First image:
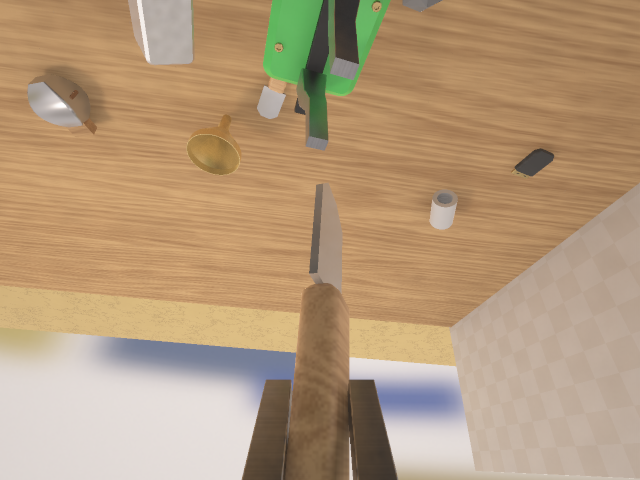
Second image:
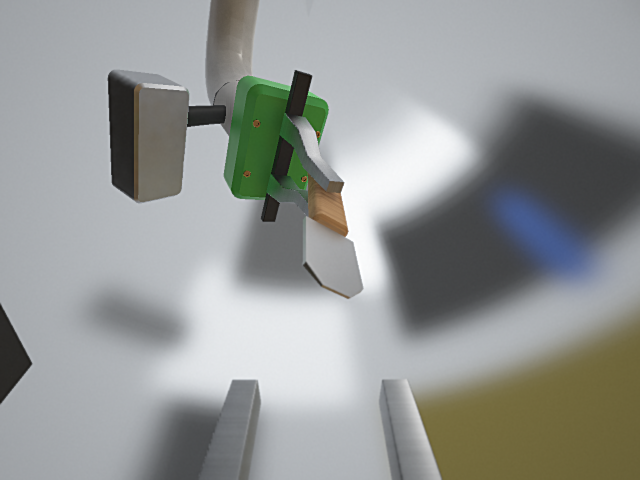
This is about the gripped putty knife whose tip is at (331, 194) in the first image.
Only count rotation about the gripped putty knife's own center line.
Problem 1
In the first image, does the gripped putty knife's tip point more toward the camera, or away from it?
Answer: away
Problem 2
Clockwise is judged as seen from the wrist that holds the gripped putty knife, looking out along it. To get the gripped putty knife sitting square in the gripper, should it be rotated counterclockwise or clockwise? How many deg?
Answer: 16° clockwise
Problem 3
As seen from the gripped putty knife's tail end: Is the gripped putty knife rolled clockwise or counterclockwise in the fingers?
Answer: counterclockwise
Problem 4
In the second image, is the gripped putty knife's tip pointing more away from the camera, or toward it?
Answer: toward
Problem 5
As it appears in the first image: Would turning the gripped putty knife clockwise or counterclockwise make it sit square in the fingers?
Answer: clockwise
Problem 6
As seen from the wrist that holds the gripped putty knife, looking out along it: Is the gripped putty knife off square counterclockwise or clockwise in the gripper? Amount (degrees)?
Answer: 16° counterclockwise
